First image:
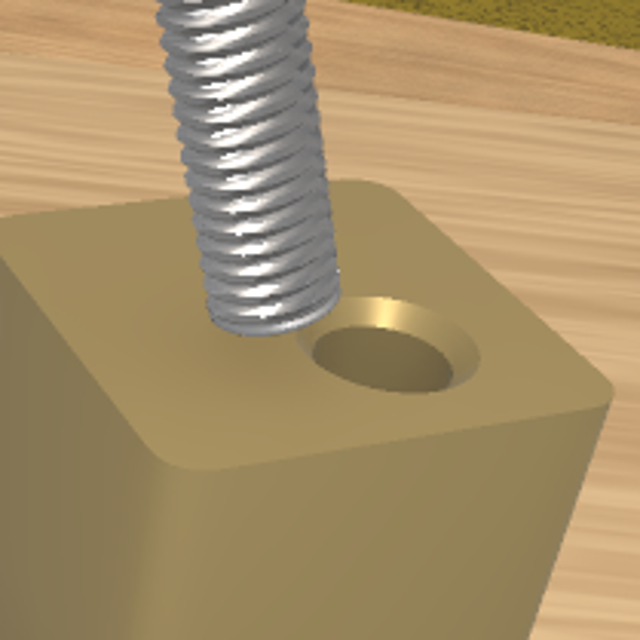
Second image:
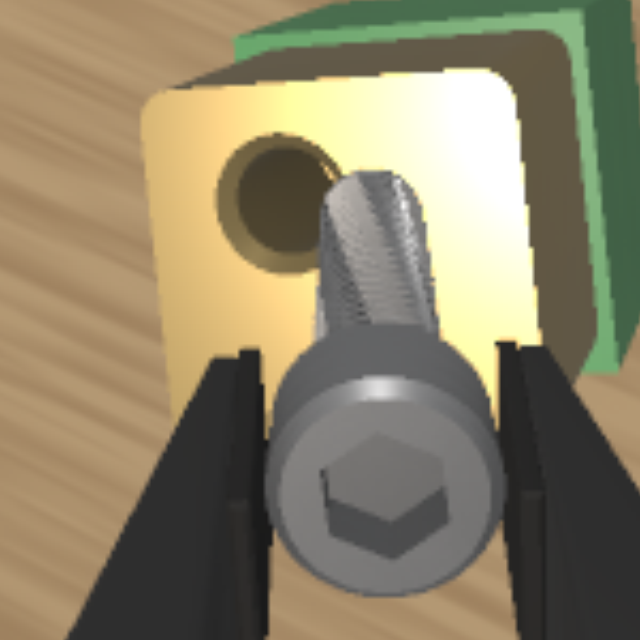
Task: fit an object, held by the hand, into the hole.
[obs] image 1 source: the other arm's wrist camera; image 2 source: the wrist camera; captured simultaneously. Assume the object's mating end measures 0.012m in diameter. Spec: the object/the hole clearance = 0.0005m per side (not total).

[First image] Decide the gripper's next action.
Tilt the object's rear end 18 deg right, pivoting on its tip. Shift the object 10.4 mm right and 6.5 mm away from the camera. Then slide it straight in.
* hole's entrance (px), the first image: (387, 343)
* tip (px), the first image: (275, 304)
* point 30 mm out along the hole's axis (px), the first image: (468, 12)
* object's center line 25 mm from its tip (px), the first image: (232, 19)
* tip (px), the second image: (371, 215)
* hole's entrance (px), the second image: (282, 204)
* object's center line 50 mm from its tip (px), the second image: (381, 421)
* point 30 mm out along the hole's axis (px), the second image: (189, 267)
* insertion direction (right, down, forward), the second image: [0.31, -0.07, 0.95]
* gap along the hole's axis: 5.1 mm
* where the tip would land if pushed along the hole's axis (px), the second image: (383, 206)
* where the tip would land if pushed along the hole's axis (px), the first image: (265, 355)
